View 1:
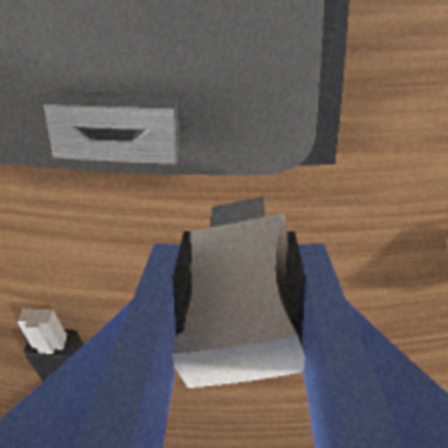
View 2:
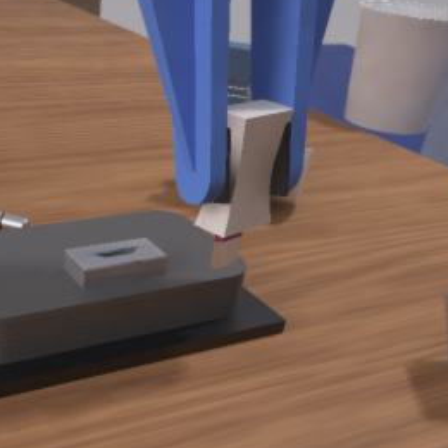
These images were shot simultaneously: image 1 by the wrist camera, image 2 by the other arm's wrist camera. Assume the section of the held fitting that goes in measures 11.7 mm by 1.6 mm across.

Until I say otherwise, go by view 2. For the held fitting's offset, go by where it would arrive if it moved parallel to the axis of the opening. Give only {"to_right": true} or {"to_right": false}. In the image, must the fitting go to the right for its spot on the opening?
{"to_right": false}
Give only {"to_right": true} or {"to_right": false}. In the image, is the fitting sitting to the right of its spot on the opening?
{"to_right": true}
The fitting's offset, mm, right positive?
31.2 mm
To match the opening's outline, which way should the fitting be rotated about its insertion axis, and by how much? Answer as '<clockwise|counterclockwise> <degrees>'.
clockwise 15
